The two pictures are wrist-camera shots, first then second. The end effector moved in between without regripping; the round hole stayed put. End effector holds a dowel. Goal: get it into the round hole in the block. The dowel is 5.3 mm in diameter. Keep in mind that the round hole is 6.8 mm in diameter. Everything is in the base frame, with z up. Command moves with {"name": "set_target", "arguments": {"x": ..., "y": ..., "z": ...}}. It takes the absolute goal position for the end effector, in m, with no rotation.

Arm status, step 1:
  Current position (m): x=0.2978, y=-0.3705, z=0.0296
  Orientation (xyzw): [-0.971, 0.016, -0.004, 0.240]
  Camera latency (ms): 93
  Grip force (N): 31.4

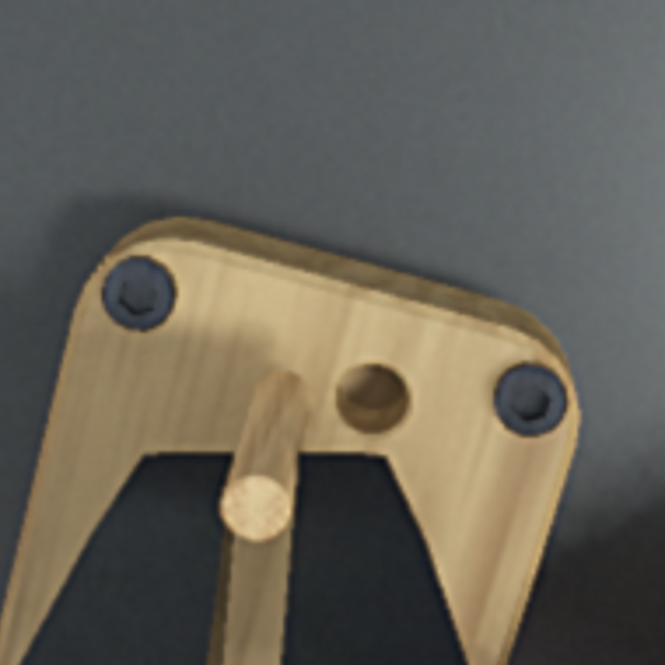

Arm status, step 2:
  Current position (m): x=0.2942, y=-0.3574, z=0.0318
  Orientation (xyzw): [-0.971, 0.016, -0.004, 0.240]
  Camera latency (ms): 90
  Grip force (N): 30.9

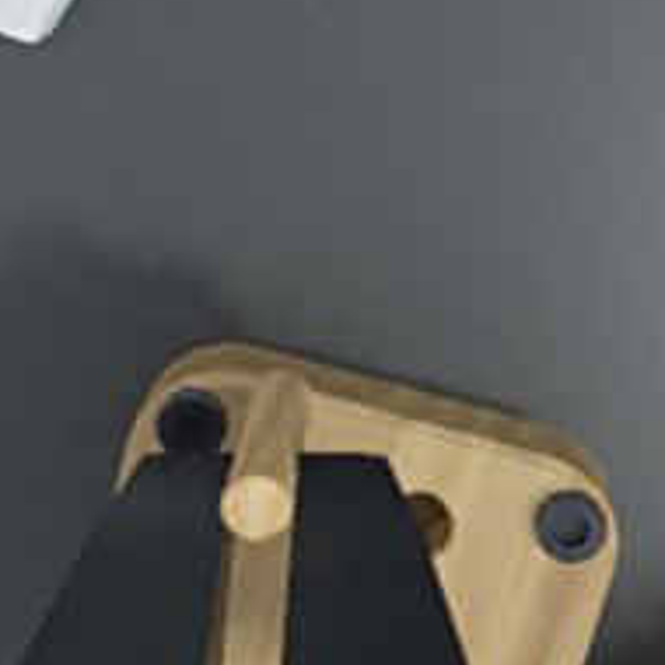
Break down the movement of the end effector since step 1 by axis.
x=-0.0036, y=0.0131, z=0.0022

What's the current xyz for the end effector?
x=0.2942, y=-0.3574, z=0.0318

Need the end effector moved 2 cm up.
{"name": "set_target", "arguments": {"x": 0.2942, "y": -0.3574, "z": 0.0518}}
